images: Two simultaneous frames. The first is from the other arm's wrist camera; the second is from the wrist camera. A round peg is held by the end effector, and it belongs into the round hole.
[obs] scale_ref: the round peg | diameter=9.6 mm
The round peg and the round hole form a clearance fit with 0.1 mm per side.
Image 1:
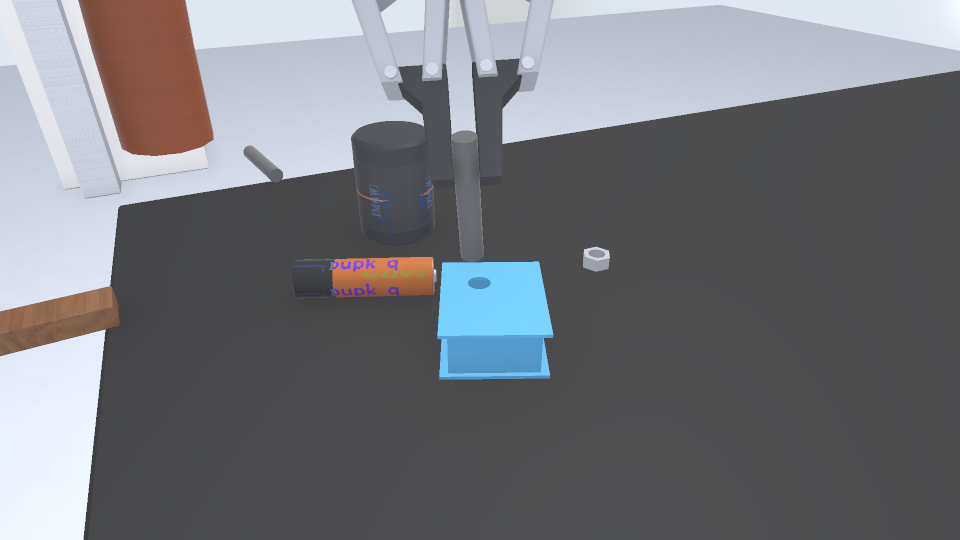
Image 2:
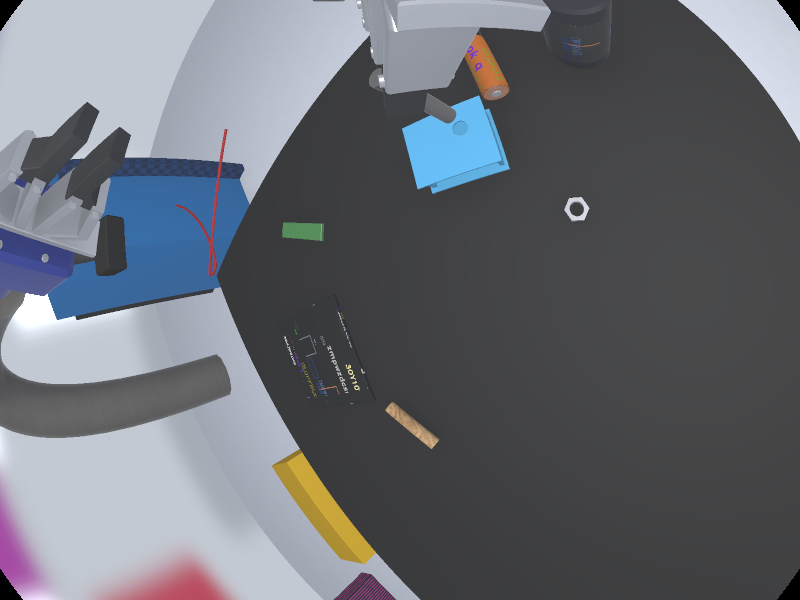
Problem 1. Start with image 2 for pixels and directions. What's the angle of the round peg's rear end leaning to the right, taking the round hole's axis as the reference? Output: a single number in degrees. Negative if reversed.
-9
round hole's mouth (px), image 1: x=479, y=282
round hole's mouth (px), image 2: x=460, y=128
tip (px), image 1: x=472, y=254
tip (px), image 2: x=448, y=115
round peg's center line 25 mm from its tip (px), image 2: x=420, y=99
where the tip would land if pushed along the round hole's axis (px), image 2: x=458, y=124
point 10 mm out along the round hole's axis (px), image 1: x=479, y=262
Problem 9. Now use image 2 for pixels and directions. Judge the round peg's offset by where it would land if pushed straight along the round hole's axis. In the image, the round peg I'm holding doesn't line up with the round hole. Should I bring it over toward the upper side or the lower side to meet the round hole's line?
lower
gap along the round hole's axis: 14.2 mm
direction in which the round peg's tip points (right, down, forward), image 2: [0.67, -0.14, 0.73]
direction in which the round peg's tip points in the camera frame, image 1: [0.05, 0.76, 0.65]
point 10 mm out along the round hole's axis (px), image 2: x=453, y=122
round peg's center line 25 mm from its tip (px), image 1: x=468, y=205
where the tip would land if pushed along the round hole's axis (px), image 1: x=472, y=283
